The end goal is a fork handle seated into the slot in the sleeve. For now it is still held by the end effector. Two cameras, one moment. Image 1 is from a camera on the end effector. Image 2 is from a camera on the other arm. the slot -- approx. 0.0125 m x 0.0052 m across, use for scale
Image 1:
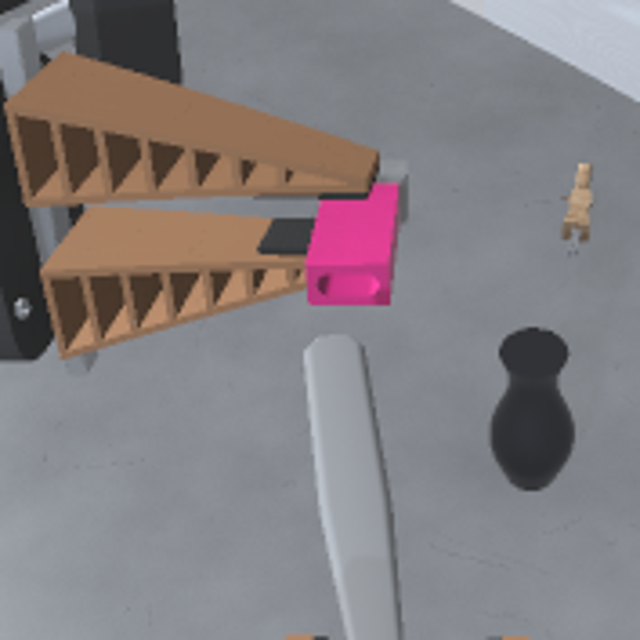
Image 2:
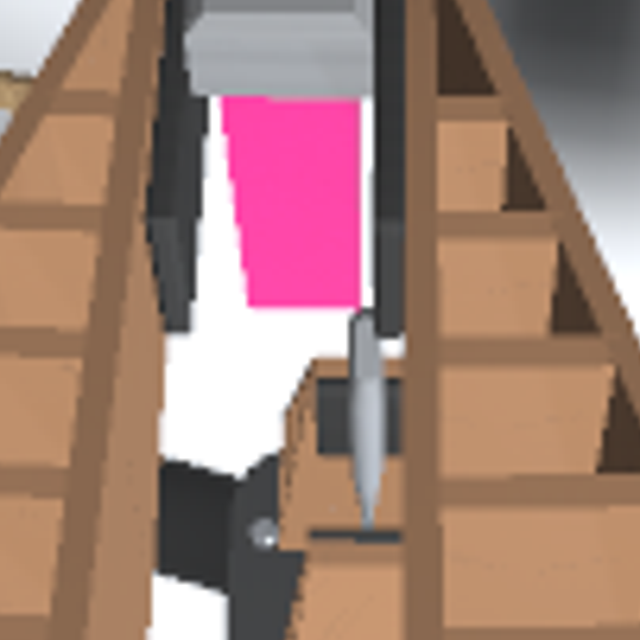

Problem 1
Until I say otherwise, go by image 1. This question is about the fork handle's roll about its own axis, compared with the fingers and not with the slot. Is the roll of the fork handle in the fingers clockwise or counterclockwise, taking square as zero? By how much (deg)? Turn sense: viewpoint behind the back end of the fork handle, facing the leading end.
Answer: 0°
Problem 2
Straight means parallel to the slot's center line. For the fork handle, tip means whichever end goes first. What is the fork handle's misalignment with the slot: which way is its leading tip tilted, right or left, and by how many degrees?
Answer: Left, 10 degrees
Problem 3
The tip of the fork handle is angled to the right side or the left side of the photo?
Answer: It is angled to the left side.
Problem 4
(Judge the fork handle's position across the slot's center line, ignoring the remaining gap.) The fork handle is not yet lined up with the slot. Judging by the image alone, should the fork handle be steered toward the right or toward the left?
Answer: Toward the right
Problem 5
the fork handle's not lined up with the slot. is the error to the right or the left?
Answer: to the left
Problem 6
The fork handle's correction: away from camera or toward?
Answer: Away from the camera.
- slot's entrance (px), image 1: (347, 285)
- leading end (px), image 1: (332, 340)
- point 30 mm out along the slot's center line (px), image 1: (332, 372)
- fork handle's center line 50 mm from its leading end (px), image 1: (359, 532)
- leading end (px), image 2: (365, 349)
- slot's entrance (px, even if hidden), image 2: (306, 222)
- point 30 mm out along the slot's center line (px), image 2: (317, 361)
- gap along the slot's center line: 27 mm
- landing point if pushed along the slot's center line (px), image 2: (362, 223)
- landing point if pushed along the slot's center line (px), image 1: (346, 264)
